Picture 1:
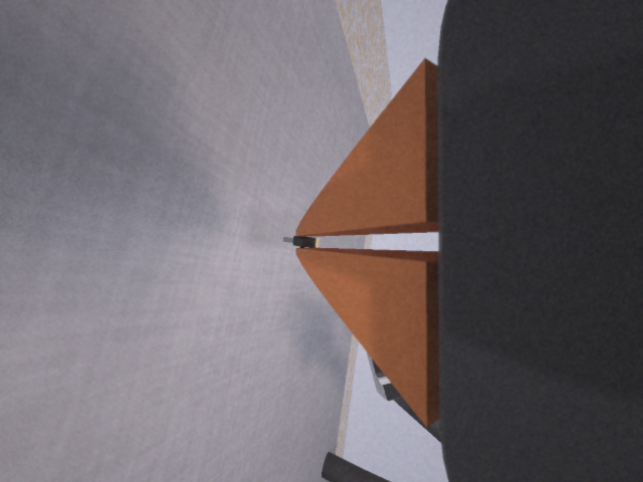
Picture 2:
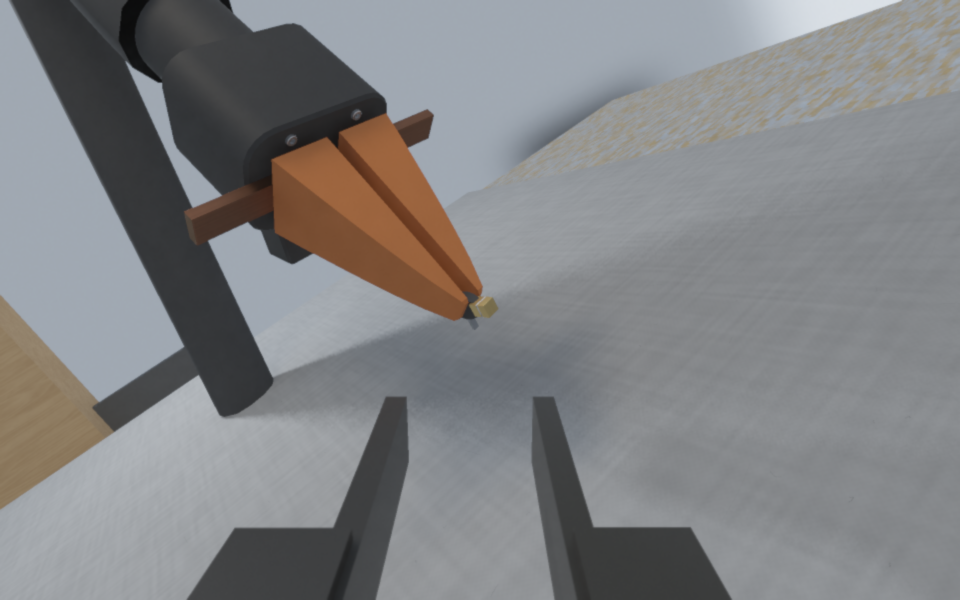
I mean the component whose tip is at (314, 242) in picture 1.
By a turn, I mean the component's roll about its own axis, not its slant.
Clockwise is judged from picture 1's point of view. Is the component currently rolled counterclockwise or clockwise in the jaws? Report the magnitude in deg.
Clockwise, 7°
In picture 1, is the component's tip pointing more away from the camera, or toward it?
Away
